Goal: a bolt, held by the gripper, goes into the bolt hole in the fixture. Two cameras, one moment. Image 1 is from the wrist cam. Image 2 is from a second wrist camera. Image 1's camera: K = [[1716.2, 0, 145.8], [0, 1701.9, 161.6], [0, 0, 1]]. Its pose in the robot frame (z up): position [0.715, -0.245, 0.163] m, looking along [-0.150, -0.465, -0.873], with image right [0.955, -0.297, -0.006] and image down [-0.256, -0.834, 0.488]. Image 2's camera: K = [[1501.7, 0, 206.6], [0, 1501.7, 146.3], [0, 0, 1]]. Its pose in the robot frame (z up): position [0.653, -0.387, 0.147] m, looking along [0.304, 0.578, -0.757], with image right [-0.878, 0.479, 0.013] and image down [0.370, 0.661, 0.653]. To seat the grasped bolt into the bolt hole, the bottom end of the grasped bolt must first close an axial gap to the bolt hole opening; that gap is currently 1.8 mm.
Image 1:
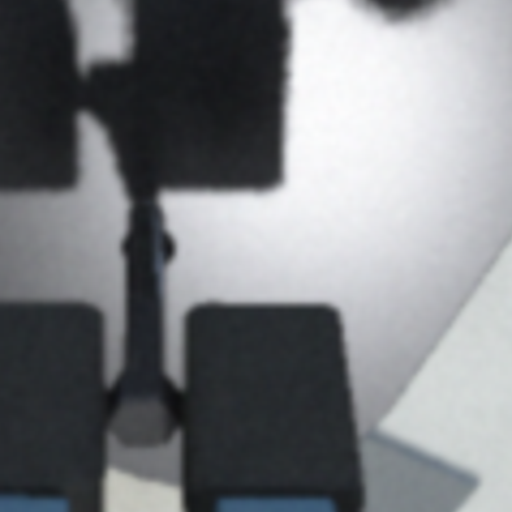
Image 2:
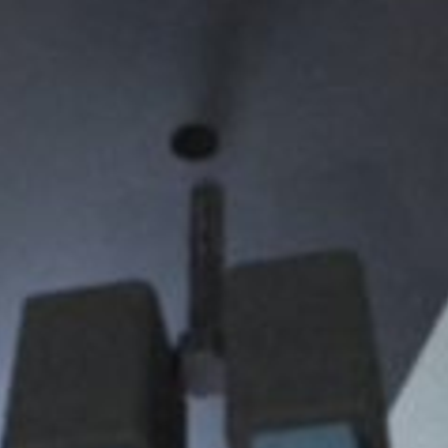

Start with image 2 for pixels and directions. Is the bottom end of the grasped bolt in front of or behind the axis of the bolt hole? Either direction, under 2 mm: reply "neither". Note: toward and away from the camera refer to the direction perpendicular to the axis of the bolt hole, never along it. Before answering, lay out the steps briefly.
Image 2: tip at [206, 191], bolt hole at [194, 142]
Image 1: tip at [145, 214], bolt hole at [148, 248]
Let g be the gap along the axis, d the offset away from image 2's camera, and s the offset to the right in image 2
s ≈ 1.0 mm
In image 2 it looks 4.3 mm out along the axis: 0.65 g + 0.76 d = 4.3
In image 1 it looks -2.6 mm out along the axis: 0.53 g - 0.83 d - 0.15 s = -2.6
Solving: g = 1.8 mm, d = 4.1 mm
Answer: Behind
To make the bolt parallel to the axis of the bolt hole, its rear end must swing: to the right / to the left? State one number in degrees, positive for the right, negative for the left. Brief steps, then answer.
Tip at [206, 191]
20 mm back along its center line: [205, 348]
If it were straight, that would be at [210, 366]
The difference has a component of 4.8 px to the left
At about 13.04 px/mm, that's 4.8 / 13.04 = 0.4 mm
Its rear end leans asin(0.4 / 20) = 1° that way, so its tip points to the right
Answer: 1
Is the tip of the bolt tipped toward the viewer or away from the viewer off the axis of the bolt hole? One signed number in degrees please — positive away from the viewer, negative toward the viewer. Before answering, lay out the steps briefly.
If it were straight, the bolt would be seen about 43° from end-on
It's seen about 37° from end-on
Its rear end leans 43 - 37 = 6° toward the viewer, so its tip points away from the viewer
Answer: 6
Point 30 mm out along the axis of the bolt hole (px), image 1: [146, 498]
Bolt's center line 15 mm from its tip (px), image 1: [144, 343]
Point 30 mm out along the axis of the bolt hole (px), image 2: [197, 417]
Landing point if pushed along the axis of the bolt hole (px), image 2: [206, 177]
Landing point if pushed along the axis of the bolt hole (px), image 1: [146, 202]
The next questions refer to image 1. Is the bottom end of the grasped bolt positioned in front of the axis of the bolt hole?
Yes
